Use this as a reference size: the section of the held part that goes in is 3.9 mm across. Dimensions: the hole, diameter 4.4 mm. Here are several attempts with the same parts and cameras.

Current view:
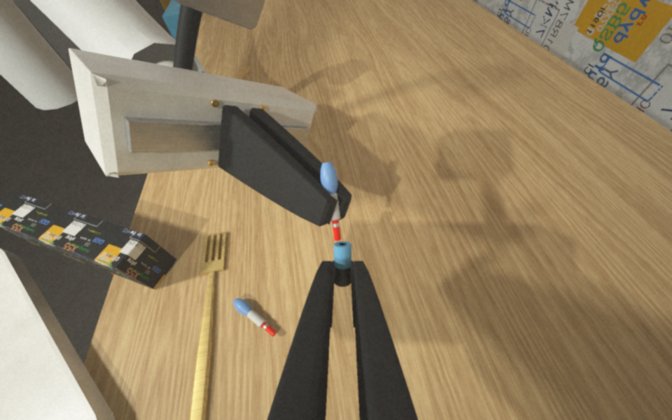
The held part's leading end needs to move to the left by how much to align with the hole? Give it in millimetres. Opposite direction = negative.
-2.6
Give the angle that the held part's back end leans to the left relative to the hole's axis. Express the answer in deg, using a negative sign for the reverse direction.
8
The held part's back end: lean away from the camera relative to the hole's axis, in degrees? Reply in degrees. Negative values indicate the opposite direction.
6

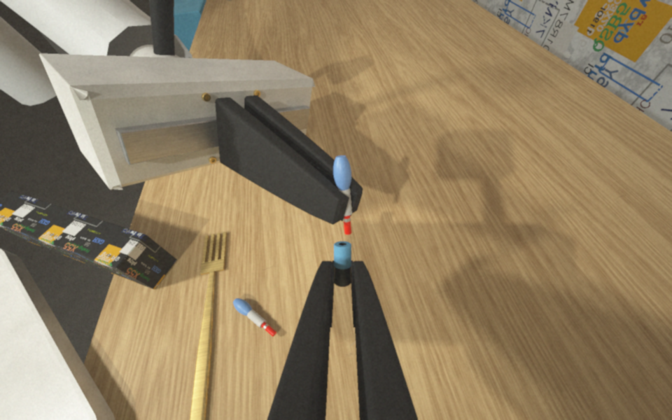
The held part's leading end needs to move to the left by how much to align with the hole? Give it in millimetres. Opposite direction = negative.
3.0
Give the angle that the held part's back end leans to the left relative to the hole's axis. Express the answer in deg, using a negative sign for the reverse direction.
5
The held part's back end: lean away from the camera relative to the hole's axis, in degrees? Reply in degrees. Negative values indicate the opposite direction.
-9

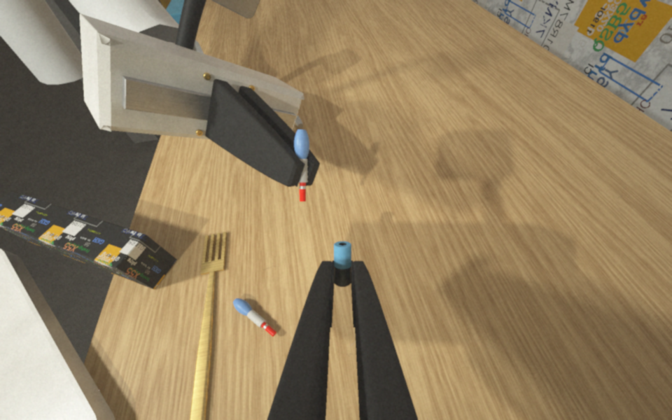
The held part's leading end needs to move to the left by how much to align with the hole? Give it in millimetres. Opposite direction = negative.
-22.4
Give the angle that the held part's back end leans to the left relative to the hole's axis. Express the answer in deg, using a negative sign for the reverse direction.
-1
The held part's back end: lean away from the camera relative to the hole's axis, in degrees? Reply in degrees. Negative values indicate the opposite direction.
2

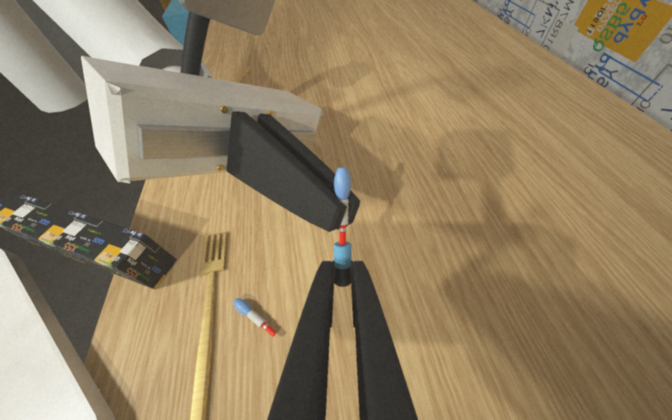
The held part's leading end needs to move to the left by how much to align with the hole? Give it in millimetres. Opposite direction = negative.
0.0
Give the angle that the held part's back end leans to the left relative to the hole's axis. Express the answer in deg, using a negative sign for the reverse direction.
0
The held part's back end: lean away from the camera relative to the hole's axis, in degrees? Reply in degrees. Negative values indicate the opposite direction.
0

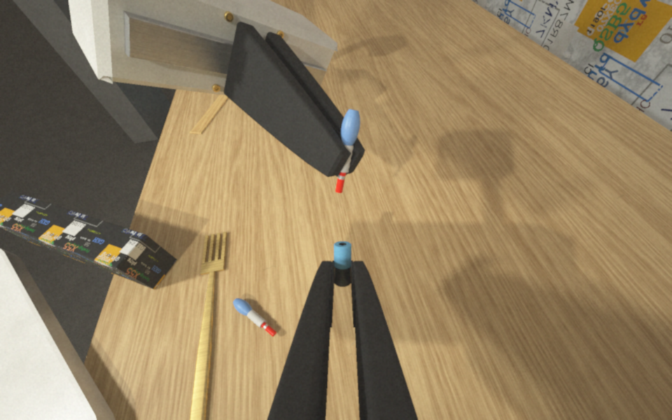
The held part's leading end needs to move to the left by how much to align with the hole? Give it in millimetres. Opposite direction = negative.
-2.0
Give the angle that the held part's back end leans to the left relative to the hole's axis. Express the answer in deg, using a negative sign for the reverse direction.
-10
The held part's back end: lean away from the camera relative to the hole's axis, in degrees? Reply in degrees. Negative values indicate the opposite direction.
-9

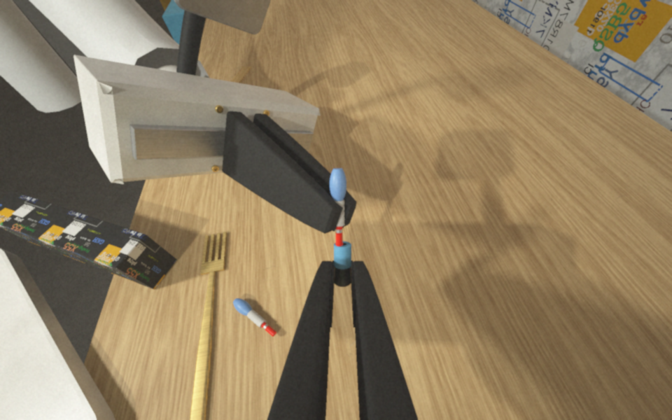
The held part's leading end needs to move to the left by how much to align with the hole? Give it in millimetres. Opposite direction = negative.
-1.8
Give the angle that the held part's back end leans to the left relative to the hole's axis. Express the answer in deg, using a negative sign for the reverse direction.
1
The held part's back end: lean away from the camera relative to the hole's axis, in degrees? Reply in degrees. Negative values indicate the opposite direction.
-1

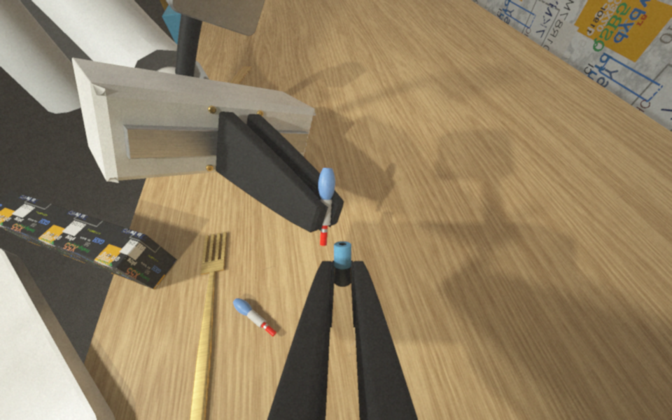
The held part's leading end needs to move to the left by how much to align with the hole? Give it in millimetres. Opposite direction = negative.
-10.5
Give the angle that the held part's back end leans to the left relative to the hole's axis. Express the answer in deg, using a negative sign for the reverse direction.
-4
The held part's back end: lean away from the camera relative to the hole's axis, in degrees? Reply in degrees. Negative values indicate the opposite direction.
4

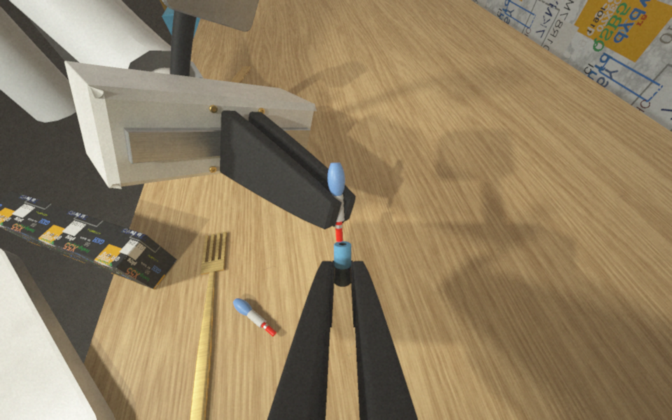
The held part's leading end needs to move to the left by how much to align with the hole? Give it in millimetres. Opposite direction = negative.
-1.6
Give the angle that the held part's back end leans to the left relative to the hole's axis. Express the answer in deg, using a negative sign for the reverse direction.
3
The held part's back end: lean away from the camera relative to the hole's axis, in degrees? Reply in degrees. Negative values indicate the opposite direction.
-1
